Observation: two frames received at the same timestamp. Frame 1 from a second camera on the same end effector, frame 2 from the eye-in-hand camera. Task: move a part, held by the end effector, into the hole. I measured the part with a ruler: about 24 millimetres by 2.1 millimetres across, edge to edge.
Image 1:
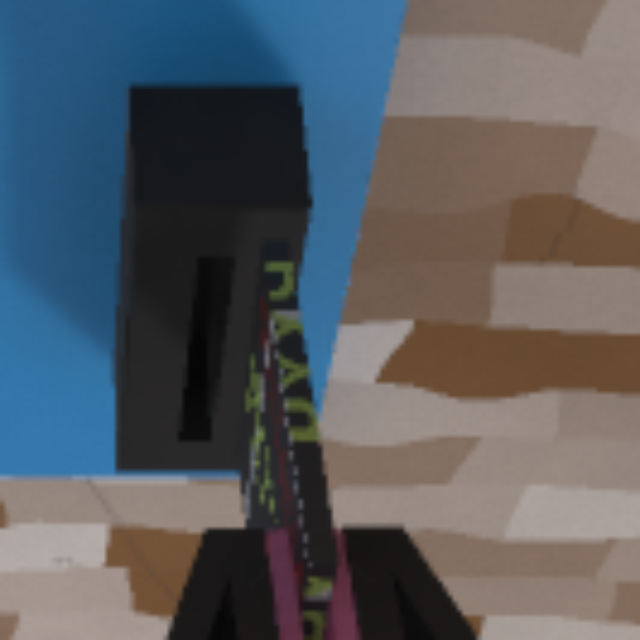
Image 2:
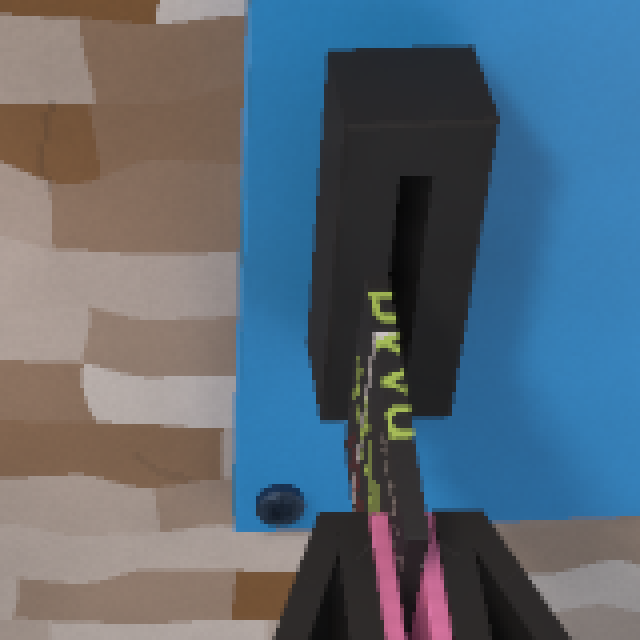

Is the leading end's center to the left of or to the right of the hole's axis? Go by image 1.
right
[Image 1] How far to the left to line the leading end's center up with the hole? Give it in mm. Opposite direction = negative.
4.7
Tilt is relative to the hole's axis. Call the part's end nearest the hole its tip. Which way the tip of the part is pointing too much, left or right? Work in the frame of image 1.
It points too much to the left.
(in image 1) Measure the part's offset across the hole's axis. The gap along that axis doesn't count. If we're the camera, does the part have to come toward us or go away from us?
away from us
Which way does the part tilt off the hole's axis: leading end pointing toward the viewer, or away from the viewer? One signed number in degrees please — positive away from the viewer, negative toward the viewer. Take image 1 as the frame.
5.3
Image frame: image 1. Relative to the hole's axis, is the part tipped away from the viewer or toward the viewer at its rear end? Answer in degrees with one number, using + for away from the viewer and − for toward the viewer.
-5.3
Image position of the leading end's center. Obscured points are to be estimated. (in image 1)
(260, 349)
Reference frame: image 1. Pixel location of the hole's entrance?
(205, 354)
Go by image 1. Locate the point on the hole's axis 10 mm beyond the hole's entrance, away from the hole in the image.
(211, 447)
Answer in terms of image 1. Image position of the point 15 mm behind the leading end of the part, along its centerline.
(279, 486)
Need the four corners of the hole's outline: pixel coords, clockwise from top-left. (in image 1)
(198, 256), (236, 255), (211, 440), (178, 440)
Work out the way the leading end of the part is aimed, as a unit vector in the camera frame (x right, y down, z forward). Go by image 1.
[-0.02, -0.79, 0.61]
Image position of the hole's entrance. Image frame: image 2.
(403, 285)
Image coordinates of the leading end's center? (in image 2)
(364, 363)
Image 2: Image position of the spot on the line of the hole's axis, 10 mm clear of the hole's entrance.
(419, 349)
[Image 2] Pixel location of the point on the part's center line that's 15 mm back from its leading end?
(380, 476)
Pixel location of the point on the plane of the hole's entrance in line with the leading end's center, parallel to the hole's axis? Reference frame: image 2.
(358, 335)
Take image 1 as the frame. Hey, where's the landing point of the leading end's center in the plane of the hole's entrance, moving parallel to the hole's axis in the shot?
(257, 308)
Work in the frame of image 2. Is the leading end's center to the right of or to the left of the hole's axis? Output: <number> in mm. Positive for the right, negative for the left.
-5.4
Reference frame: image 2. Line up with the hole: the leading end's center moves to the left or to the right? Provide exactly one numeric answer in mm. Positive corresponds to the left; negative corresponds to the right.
-5.4
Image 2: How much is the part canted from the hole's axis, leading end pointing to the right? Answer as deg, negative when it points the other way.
2.9
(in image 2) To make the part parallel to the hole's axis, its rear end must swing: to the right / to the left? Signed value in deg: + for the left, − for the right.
-2.9
